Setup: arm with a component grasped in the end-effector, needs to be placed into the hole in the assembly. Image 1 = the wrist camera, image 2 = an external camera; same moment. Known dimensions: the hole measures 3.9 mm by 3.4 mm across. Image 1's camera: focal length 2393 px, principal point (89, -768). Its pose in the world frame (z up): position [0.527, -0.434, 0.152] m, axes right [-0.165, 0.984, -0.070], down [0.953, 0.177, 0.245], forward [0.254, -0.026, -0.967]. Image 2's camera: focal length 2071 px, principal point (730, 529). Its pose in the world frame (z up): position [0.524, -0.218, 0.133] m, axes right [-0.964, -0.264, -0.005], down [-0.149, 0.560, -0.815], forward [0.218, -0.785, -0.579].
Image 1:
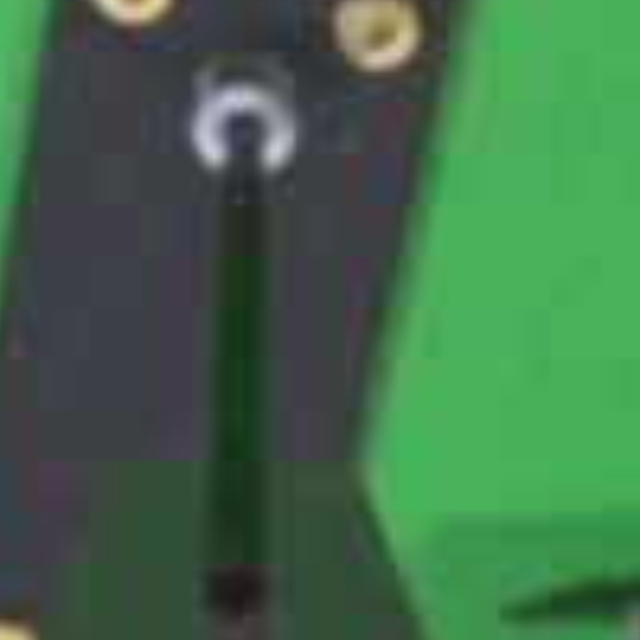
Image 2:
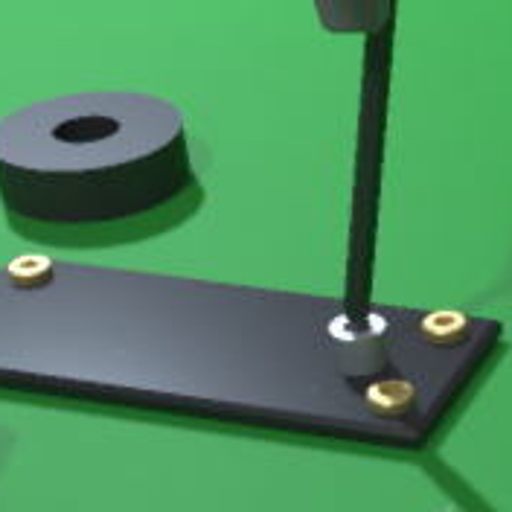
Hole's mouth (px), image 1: (244, 131)
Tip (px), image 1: (244, 143)
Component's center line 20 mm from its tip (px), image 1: (241, 292)
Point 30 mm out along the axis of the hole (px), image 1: (240, 455)
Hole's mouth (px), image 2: (357, 326)
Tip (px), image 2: (355, 317)
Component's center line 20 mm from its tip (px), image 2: (368, 168)
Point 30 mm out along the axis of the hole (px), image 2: (328, 93)
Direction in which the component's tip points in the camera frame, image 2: [-0.18, 0.79, 0.58]
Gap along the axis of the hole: 1 mm
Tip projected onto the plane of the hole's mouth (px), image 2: (357, 326)
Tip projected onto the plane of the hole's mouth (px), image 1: (244, 132)
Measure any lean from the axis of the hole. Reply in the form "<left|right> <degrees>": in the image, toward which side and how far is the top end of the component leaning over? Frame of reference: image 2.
right 10
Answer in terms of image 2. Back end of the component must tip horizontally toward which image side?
Left
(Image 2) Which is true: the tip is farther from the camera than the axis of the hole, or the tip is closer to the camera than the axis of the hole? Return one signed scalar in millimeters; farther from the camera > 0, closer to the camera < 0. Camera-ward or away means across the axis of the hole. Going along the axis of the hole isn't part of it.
0
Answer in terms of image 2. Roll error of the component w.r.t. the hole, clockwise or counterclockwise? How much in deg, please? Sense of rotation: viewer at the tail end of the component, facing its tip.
Hard to tell from this view: probably between 15 degrees clockwise and 17 degrees counterclockwise. A closer look or another angle would help.
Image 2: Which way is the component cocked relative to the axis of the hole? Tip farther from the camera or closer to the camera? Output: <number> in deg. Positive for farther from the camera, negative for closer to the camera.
3
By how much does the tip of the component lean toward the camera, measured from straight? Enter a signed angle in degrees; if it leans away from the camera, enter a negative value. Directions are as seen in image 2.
-3°
